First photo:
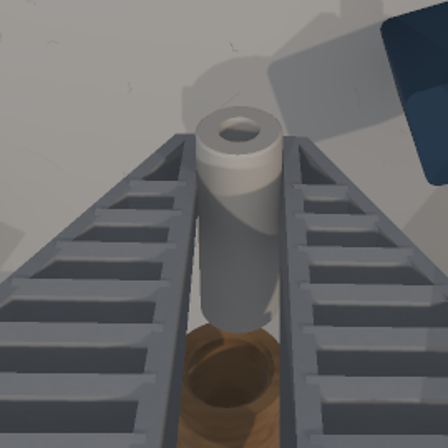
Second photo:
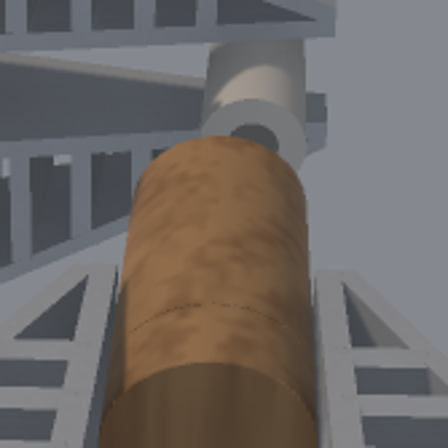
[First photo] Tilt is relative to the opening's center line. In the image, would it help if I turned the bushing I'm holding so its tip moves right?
No
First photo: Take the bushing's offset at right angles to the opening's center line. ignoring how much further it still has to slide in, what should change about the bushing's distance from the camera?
make it closer
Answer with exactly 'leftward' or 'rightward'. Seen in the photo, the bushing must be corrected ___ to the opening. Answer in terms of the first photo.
leftward
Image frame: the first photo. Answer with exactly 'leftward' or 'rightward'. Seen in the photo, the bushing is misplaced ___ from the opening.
rightward
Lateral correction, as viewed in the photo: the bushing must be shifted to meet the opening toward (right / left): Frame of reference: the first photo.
Left
